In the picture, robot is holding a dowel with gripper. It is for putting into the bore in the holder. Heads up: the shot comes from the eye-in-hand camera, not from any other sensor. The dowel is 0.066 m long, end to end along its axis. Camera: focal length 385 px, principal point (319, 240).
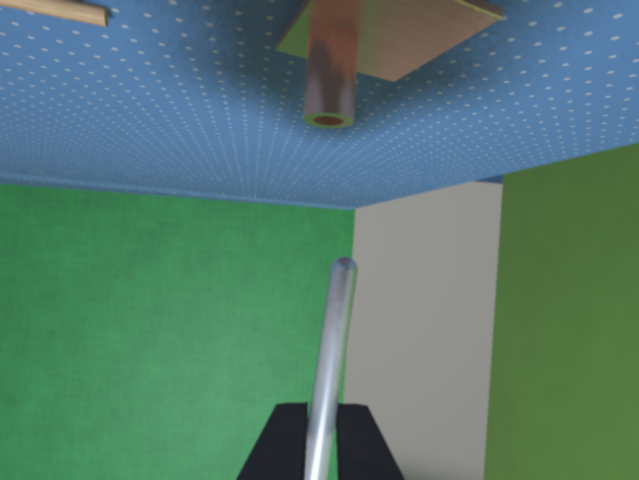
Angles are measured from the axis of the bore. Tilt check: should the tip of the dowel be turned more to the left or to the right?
left
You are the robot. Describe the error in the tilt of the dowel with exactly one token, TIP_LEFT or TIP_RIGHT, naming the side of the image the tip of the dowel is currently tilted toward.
TIP_RIGHT
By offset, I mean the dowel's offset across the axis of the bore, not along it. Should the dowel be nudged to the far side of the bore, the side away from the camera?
Yes
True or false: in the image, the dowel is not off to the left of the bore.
True
